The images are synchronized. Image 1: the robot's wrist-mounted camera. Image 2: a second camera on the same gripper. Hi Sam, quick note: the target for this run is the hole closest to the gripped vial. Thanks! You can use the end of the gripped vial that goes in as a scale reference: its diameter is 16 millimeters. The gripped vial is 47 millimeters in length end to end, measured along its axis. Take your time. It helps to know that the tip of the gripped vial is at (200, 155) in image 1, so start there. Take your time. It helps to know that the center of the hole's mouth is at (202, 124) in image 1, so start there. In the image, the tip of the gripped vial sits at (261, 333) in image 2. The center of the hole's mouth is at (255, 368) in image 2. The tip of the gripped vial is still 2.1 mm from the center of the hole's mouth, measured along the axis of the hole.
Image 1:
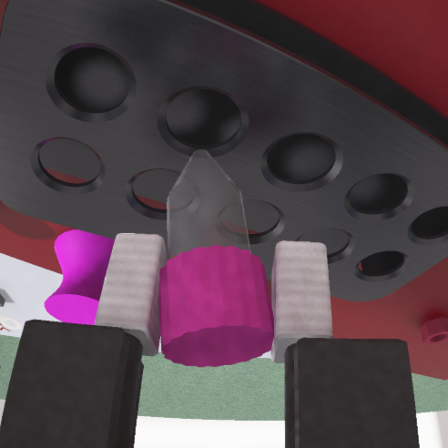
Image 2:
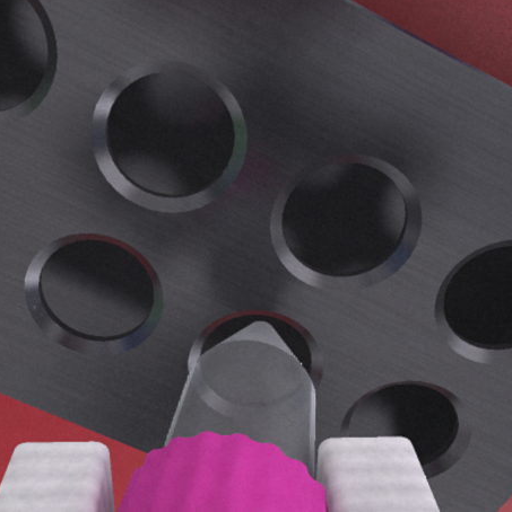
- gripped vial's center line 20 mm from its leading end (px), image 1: (206, 222)
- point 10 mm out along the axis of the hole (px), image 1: (199, 153)
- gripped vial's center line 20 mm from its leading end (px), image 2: (244, 427)
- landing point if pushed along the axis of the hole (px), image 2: (260, 325)
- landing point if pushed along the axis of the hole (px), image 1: (201, 149)
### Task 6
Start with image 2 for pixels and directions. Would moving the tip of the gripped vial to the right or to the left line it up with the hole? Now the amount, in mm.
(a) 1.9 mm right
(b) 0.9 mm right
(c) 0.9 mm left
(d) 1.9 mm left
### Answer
c
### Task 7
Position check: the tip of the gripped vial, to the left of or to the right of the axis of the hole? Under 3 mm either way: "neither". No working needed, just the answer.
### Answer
neither
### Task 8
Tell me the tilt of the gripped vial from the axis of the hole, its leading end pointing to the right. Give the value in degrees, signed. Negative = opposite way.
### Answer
6
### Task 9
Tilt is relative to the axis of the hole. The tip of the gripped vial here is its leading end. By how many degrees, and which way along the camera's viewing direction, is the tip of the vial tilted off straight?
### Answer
2° away from the camera
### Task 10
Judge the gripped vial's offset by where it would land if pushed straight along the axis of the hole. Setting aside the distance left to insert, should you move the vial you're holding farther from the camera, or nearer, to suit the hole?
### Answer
Farther
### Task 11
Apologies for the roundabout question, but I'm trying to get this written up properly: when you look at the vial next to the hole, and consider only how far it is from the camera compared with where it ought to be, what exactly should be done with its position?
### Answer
Move it farther from the camera
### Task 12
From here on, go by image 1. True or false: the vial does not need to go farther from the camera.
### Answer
True
